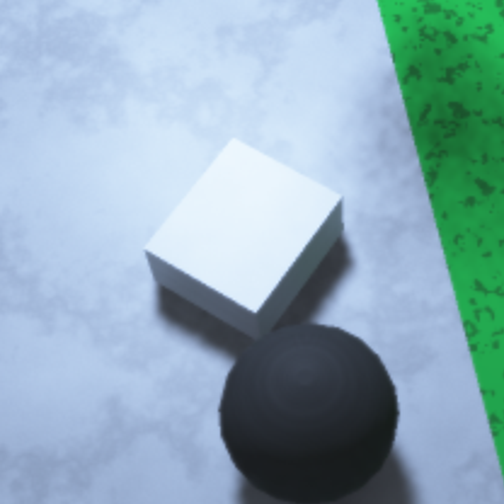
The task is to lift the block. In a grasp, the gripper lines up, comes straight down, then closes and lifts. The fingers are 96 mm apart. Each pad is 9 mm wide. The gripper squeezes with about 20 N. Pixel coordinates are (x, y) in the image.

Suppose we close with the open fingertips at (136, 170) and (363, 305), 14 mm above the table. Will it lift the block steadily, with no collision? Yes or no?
Yes
